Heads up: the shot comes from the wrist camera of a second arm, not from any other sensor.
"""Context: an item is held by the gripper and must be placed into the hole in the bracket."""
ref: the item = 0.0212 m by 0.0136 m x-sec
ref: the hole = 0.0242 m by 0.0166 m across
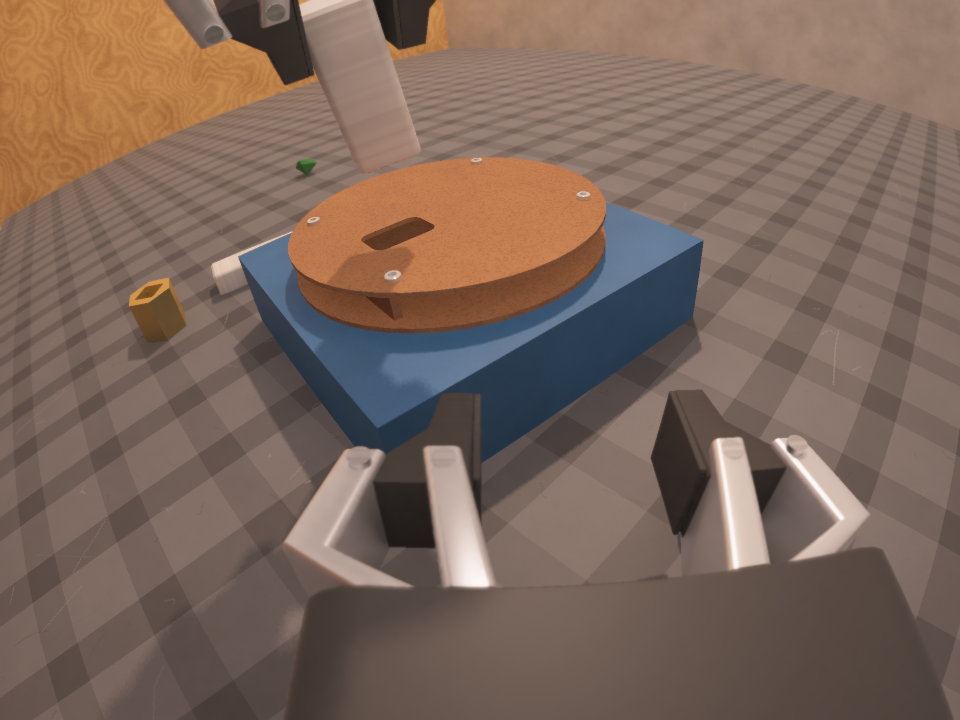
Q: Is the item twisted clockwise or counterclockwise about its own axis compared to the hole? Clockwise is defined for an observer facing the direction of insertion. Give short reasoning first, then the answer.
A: Across its bottom, its midline runs from [361, 165] to [415, 145]
Matched to the hole, that would run from [365, 170] to [410, 140]
So it's rolled about 23° clockwise
Final answer: Clockwise
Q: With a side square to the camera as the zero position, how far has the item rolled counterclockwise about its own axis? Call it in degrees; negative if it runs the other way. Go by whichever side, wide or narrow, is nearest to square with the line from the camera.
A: -2
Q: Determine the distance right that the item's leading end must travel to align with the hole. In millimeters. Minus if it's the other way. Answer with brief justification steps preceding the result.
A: Bottom at [388, 155], hole at [397, 232]
Gap along the axis ≈ 28.3 mm
Pushed straight in, it lands at [402, 230]
Its miss has a component of 5.2 px right
Scale that way ≈ 2.85 px/mm
Offset = 5.2 / 2.85 = 1.8 mm
Final answer: -1.8
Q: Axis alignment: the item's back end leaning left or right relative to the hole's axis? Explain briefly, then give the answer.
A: Bottom at [388, 155]
50 mm back along its center line: [338, 23]
If it were straight, that would be at [362, 6]
The difference has a component of 25.2 px left
At about 3.51 px/mm, that's 25.2 / 3.51 = 7.2 mm
Its back end leans asin(7.2 / 50) = 8° that way, so its bottom points right
Final answer: Left
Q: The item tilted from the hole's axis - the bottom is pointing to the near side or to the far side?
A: Far side
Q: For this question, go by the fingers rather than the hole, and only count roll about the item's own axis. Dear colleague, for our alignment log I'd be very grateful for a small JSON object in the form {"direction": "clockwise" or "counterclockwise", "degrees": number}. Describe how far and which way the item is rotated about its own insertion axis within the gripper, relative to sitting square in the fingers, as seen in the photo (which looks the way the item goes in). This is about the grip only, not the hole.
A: {"direction": "clockwise", "degrees": 11}
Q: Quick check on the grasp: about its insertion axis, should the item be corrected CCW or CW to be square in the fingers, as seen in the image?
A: CCW
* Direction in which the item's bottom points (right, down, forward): [0.16, 0.47, 0.87]
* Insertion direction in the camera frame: [0.10, 0.77, 0.63]
